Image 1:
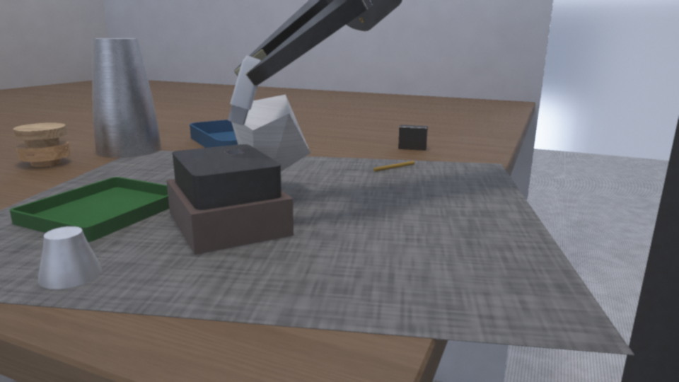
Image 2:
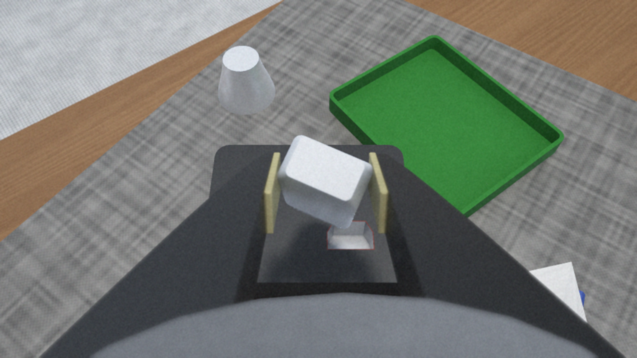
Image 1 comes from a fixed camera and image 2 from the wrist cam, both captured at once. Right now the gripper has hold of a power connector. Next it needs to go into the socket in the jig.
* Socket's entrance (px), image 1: (233, 151)
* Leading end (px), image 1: (236, 122)
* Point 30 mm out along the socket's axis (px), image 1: (231, 117)
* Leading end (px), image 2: (323, 203)
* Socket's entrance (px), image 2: (350, 235)
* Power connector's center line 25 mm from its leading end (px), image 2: (324, 190)
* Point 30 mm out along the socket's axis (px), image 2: (354, 199)
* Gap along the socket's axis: 27.6 mm
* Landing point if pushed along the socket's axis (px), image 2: (323, 235)
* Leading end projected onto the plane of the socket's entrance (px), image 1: (237, 154)

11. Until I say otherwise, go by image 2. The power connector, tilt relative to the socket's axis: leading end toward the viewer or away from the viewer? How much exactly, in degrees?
20° away

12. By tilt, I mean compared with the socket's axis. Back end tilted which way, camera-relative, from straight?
Toward the camera.

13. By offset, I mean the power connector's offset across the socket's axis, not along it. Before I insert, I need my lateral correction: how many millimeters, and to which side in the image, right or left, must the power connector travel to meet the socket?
11.5 mm, right

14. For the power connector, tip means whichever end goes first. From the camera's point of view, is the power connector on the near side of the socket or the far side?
The near side.

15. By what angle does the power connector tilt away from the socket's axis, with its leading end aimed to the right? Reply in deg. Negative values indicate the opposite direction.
-1

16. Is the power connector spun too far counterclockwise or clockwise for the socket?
Clockwise
